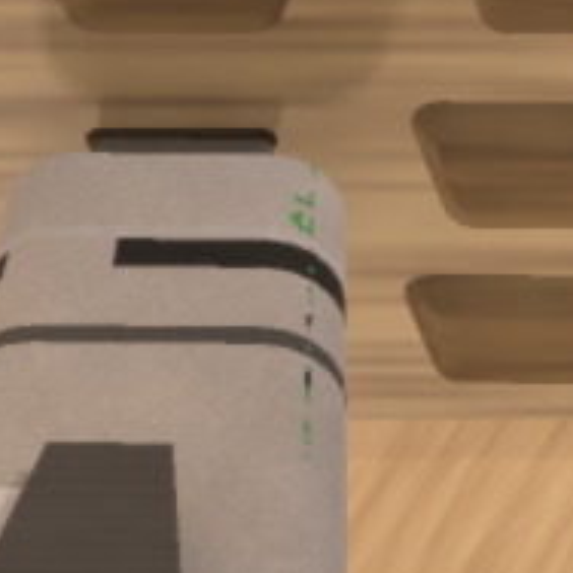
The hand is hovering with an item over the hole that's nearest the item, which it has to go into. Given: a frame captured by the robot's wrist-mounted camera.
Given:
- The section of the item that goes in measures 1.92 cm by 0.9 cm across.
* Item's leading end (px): (185, 172)
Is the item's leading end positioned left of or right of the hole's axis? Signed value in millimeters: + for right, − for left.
0
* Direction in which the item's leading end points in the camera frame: [0.01, -0.56, 0.83]
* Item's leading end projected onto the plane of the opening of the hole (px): (186, 165)
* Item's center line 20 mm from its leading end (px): (170, 286)
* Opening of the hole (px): (183, 165)
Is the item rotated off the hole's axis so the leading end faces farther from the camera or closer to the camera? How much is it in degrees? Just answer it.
4 deg farther
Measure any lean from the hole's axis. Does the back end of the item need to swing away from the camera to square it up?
Yes
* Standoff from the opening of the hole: 1 mm
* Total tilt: 4 deg
